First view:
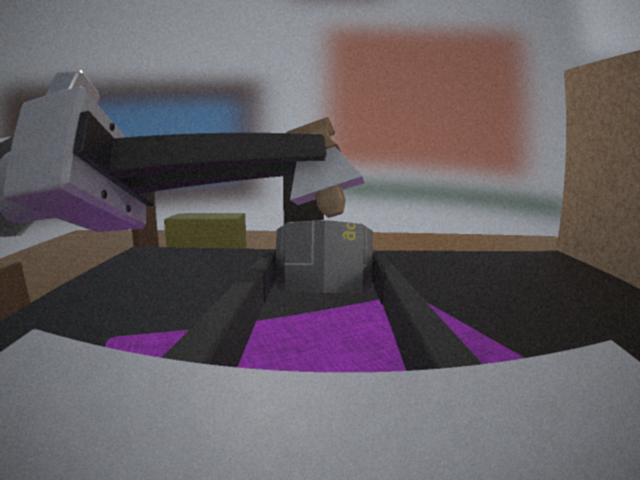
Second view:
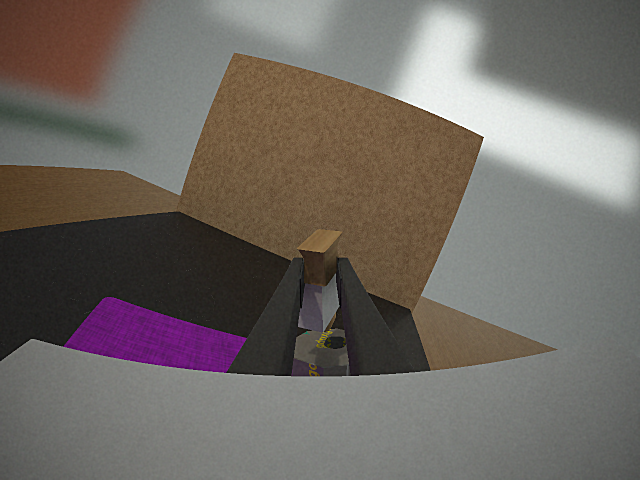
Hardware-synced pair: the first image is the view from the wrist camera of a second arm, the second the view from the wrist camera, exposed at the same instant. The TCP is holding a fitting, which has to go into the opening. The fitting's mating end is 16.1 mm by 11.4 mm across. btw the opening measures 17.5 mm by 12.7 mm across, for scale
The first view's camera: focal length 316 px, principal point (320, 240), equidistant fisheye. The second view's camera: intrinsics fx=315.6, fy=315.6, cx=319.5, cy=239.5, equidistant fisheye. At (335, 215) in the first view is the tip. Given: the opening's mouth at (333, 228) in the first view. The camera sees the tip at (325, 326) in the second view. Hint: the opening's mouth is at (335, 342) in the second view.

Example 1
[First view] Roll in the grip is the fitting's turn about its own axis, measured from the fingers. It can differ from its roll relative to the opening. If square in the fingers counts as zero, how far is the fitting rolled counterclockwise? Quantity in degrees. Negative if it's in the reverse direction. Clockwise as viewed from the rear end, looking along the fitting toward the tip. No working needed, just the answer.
-22

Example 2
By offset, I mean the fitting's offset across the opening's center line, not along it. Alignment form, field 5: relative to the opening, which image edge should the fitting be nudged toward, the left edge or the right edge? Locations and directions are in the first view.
Left edge

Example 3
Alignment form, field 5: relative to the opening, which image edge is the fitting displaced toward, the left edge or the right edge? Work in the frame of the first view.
Right edge

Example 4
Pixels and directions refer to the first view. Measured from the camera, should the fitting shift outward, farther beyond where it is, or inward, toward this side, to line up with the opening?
Inward

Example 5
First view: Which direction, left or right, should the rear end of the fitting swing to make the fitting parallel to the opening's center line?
right

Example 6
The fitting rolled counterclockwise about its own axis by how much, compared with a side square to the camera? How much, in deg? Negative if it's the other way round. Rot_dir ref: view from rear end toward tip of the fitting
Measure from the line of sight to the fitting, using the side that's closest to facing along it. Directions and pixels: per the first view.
-7

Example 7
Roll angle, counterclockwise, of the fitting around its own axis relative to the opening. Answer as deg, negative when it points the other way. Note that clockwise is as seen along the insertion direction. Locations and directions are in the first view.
-12
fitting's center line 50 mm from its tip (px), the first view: (311, 136)
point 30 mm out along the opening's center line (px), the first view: (333, 175)
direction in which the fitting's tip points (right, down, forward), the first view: [0.27, 0.95, -0.13]
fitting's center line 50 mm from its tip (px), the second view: (321, 249)
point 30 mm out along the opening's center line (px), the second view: (336, 293)
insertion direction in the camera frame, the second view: [0.00, 0.99, 0.12]
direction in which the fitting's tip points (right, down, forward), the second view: [0.05, 0.92, 0.39]
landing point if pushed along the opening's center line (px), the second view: (325, 340)
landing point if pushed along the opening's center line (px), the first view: (335, 230)

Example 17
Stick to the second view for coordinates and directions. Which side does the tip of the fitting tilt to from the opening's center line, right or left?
right
